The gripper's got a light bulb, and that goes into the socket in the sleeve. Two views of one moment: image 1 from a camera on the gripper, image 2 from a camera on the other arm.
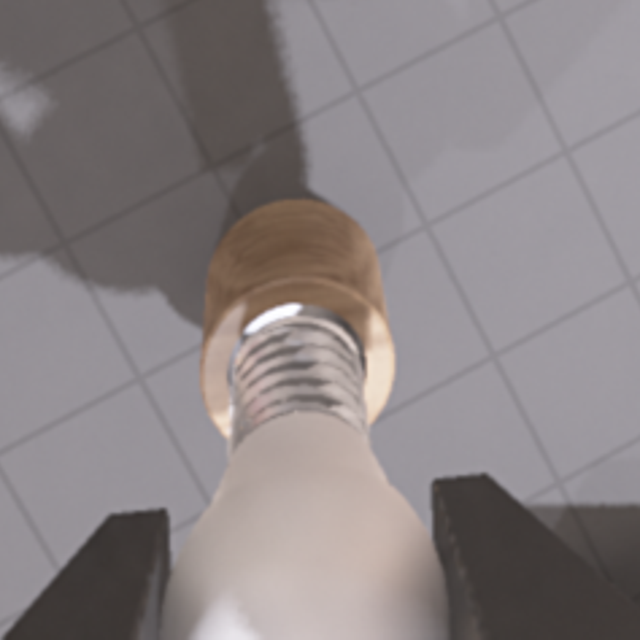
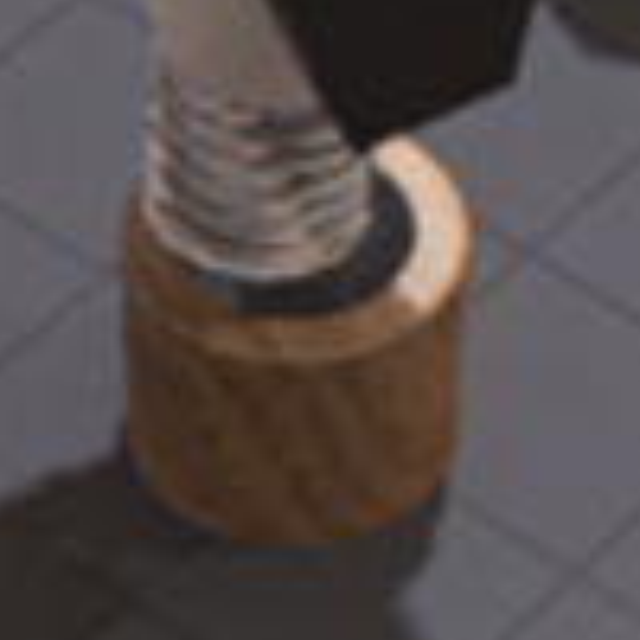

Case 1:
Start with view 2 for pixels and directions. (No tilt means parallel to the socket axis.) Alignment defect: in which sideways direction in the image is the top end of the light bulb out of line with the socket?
Right

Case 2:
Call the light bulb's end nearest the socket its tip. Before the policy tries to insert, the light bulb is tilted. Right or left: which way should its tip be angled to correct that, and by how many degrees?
Right, 5 degrees

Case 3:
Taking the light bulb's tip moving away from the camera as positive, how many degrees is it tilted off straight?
-2°

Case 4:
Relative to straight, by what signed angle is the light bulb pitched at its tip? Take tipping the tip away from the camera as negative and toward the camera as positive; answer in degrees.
+2°

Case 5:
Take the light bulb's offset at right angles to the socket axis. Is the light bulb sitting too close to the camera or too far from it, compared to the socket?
Too close
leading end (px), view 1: (296, 368)
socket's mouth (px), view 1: (297, 371)
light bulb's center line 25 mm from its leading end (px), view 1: (304, 581)
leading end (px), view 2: (255, 207)
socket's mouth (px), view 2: (292, 229)
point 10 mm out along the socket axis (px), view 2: (292, 109)
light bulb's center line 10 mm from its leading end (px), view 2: (270, 80)
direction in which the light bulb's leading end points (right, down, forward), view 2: [-0.09, 0.66, 0.74]
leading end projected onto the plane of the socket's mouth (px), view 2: (256, 243)
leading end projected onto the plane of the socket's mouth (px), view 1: (296, 350)
